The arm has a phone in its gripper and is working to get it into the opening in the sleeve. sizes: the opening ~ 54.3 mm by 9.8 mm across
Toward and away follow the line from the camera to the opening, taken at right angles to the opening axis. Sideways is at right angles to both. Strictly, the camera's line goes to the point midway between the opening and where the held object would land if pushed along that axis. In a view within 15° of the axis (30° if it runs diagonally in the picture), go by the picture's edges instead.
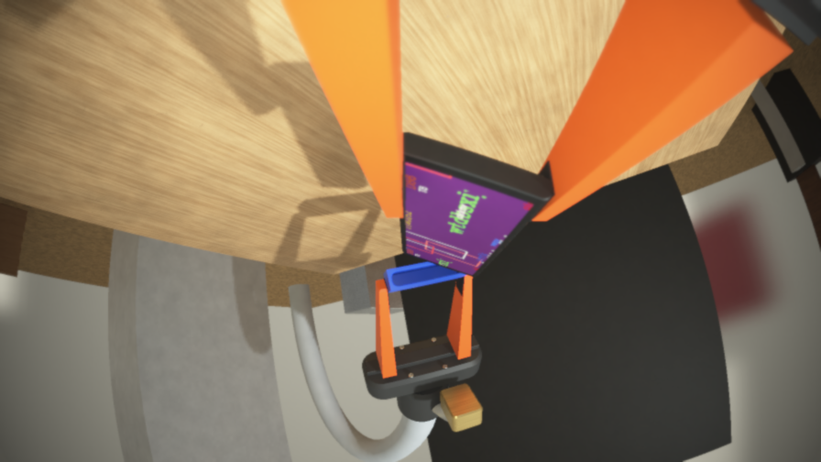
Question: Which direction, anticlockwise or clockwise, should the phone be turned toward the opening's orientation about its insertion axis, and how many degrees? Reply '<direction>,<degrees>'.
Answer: anticlockwise,32
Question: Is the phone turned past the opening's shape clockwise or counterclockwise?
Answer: clockwise
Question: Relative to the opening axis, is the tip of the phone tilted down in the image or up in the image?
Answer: down
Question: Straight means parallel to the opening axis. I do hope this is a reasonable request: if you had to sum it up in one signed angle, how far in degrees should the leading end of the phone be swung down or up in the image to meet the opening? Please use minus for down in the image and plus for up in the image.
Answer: +9°
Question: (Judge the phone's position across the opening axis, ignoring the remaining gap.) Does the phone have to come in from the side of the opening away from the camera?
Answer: Yes
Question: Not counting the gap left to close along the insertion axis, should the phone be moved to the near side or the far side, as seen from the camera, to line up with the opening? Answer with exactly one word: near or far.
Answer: near
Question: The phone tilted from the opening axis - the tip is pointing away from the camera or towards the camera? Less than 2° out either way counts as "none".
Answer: away
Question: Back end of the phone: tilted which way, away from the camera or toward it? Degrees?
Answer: Toward the camera, 6°
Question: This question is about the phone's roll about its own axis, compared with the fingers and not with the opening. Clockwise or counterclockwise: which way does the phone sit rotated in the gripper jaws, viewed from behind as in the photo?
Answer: Clockwise
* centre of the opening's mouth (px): [430, 271]
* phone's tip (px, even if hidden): [441, 259]
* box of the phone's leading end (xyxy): [403, 243, 478, 276]
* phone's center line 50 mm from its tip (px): [449, 236]
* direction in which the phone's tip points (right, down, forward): [0.00, 0.32, 0.95]
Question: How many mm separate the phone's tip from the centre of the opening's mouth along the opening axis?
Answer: Can't tell exactly from nearly end-on: about 5 to 30 mm. A look from the side would help.
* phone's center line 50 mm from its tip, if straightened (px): [465, 244]
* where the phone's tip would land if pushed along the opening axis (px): [434, 263]
